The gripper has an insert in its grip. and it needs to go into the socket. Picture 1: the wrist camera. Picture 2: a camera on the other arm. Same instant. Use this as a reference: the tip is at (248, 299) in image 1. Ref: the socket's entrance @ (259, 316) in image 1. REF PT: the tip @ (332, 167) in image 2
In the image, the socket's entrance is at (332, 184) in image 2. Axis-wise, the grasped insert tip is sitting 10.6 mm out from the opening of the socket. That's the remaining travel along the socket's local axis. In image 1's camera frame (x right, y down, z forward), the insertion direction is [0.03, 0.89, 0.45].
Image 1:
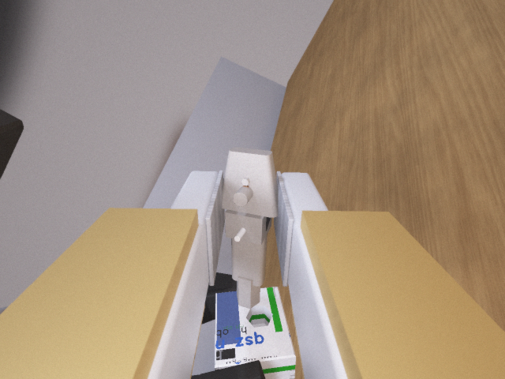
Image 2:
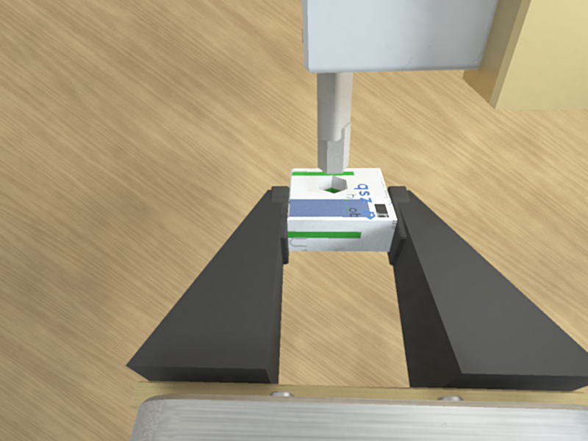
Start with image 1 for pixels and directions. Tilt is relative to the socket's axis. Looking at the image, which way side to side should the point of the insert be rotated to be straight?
Right
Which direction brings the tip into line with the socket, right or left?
right
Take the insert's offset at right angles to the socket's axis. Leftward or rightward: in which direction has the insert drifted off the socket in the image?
Leftward
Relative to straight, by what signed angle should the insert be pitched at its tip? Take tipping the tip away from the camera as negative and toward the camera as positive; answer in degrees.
-2°
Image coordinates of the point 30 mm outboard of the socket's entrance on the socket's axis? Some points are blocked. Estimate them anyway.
(257, 267)
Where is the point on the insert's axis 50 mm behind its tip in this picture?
(249, 200)
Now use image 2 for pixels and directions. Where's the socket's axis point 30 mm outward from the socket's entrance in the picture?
(338, 108)
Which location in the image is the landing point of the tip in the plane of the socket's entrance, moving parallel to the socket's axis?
(331, 191)
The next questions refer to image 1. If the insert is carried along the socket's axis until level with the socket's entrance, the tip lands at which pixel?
(249, 315)
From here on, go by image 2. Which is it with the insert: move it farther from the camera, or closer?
Move it farther from the camera, 4.9 mm.
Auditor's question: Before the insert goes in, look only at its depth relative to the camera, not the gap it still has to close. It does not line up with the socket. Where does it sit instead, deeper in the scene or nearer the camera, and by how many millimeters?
Nearer the camera, 4.9 mm
